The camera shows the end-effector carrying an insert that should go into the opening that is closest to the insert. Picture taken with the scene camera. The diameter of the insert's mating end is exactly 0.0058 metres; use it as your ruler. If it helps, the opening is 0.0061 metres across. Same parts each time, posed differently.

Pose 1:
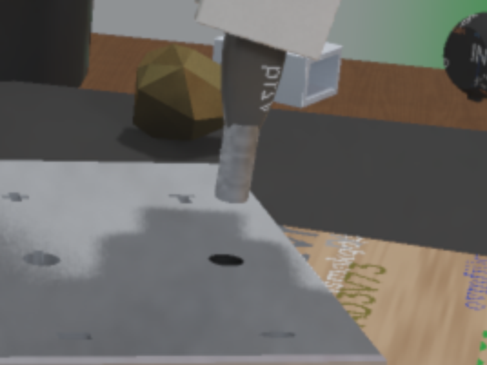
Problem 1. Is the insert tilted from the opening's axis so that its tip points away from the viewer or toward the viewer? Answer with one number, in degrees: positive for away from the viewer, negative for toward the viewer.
+1
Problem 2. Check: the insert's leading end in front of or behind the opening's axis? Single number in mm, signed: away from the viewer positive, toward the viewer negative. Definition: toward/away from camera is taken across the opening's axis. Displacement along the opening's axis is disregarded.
+2

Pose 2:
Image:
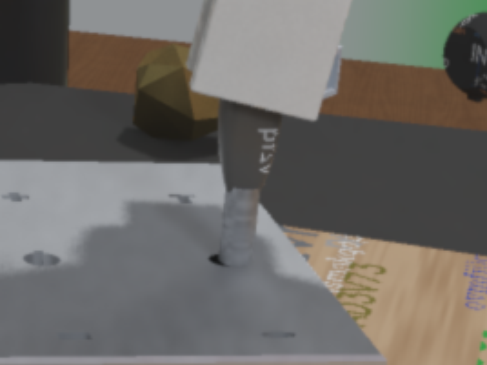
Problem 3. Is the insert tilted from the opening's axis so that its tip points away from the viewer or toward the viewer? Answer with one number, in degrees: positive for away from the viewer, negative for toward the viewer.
0
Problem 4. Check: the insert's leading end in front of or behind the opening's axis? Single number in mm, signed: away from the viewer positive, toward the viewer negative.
-1

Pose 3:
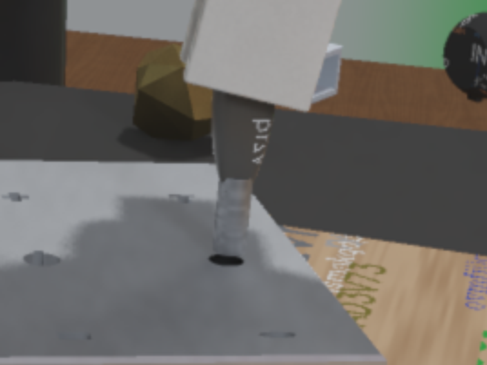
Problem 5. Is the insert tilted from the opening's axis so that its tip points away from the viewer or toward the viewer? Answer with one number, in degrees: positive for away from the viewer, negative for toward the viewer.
0
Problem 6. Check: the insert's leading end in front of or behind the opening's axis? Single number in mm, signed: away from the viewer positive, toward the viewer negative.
+2

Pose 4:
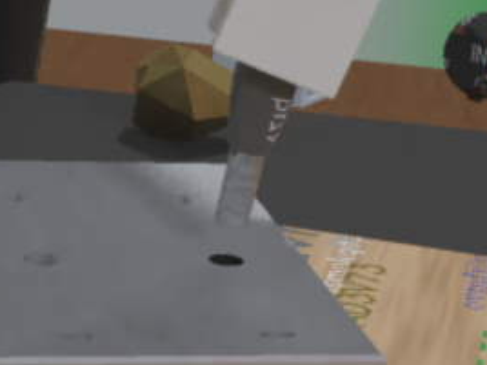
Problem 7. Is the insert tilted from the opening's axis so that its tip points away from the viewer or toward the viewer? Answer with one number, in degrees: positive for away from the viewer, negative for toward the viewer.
+5
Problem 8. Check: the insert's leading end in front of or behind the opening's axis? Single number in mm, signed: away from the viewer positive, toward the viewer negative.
-1
